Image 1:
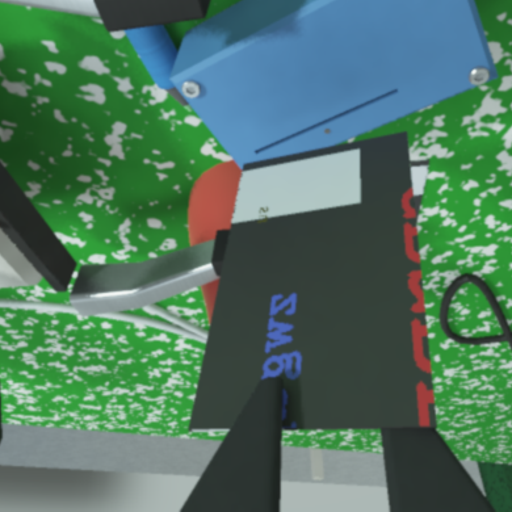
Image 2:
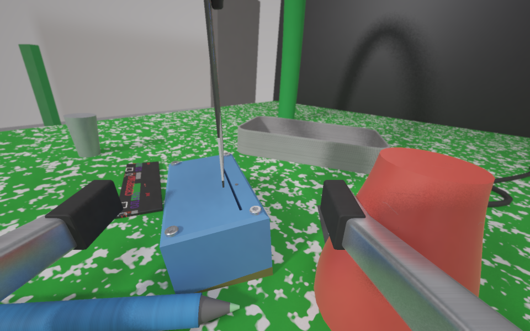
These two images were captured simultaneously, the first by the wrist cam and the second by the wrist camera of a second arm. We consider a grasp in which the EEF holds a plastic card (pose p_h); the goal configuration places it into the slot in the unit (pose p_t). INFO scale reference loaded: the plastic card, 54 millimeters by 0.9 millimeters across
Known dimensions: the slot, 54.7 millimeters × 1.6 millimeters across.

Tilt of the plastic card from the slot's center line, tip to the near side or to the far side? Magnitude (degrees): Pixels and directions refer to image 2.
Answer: Far side, 6°
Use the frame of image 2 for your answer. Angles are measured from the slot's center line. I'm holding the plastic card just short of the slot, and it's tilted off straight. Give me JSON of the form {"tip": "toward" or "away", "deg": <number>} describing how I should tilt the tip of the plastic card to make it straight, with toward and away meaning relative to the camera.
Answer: {"tip": "toward", "deg": 6}
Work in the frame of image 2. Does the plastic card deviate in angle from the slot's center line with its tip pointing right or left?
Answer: Left
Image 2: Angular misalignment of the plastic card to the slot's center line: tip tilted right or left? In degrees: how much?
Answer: Left, 3°
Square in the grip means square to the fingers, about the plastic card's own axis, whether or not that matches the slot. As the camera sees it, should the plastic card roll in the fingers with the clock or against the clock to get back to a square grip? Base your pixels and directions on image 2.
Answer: with the clock
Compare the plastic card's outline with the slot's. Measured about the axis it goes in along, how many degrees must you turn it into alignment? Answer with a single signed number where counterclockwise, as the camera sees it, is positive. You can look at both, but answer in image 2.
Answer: +10 degrees
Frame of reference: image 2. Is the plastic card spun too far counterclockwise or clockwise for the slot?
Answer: Clockwise
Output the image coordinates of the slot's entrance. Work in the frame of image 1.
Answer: (322, 123)
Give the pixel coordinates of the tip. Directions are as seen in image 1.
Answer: (321, 148)
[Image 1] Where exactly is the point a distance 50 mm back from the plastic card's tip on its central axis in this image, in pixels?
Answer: (312, 282)
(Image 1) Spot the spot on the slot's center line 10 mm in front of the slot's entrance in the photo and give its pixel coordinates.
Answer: (323, 140)
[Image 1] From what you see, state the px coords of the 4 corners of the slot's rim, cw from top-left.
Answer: (256, 150), (394, 89), (396, 93), (258, 153)
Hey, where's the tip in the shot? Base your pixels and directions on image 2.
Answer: (223, 161)
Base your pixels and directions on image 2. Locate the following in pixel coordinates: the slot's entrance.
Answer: (230, 185)
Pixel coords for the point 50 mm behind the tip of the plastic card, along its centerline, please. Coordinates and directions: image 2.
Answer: (214, 68)
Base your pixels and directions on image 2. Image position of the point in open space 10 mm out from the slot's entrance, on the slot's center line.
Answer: (228, 171)
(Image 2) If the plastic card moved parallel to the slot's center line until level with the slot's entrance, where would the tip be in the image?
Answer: (226, 186)
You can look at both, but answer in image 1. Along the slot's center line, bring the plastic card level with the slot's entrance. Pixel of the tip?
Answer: (319, 117)
